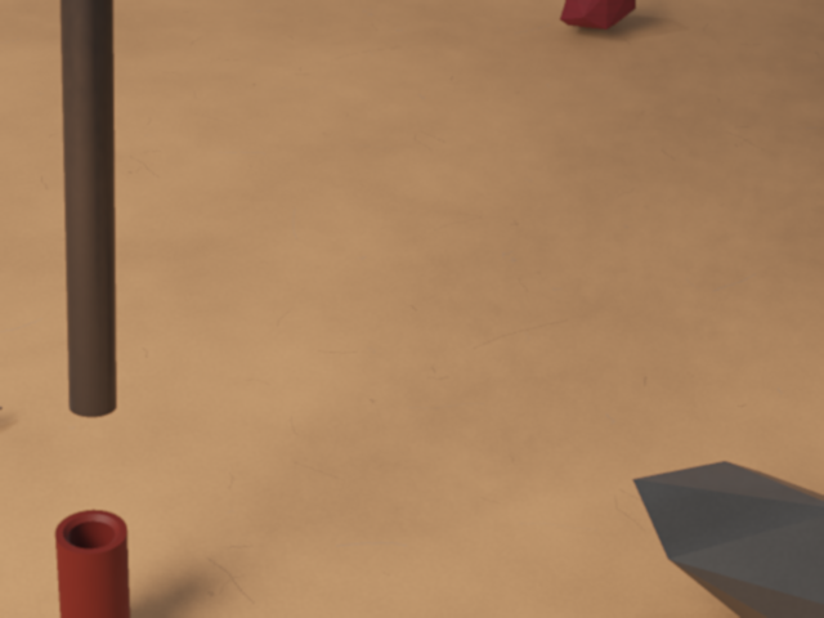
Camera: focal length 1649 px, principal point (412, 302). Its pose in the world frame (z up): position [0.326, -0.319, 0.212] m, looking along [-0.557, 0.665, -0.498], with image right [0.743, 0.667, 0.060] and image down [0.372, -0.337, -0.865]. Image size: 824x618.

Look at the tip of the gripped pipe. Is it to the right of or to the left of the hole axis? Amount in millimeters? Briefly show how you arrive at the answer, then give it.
Tip at (92, 406), hole at (91, 531)
Gap along the axis ≈ 28.6 mm
Pushed straight in, it lands at (98, 541)
Its miss has a component of 7.0 px to the right
Scale that way ≈ 5.75 px/mm
Offset = 7.0 / 5.75 = 1.2 mm
So: Right, 1.2 mm

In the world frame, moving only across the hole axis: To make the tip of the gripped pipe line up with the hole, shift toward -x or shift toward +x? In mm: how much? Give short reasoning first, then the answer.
Move to the right ≈ -1.2 mm, along [0.60, 0.80, 0.00]
Move away from the viewer ≈ 3.0 mm, along [-0.80, 0.60, 0.00]
x: -1.2 × 0.6 + 3.0 × -0.8 = -3.1 mm
So: -x, 3.1 mm

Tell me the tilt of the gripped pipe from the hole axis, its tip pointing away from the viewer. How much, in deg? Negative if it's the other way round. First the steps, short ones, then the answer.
If it were straight, the gripped pipe would be seen about 56° from end-on
It's seen about 63° from end-on
Its top leans 63 - 56 = 7° away from the viewer, so its tip points toward the viewer
So: -7

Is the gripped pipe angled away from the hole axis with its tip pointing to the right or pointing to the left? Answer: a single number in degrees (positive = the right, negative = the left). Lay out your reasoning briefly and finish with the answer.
Tip at (92, 406)
50 mm back along its center line: (88, 121)
If it were straight, that would be at (80, 133)
The difference has a component of 8.5 px to the right
At about 6.6 px/mm, that's 8.5 / 6.6 = 1.3 mm
Its top leans asin(1.3 / 50) = 1° that way, so its tip points to the left
So: -1

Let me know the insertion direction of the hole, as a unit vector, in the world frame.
[0.00, 0.00, -1.00]

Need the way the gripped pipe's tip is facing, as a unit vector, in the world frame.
[0.07, -0.08, -0.99]

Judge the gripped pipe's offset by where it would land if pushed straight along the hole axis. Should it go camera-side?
No.

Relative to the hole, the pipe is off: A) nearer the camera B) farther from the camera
A

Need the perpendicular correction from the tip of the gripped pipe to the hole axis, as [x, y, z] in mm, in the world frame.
[-3.2, 0.8, 0.0]
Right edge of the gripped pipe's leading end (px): (117, 405)
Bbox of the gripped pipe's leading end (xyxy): [68, 395, 117, 417]
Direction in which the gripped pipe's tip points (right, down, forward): [-0.06, 0.91, 0.40]
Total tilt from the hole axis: 6°
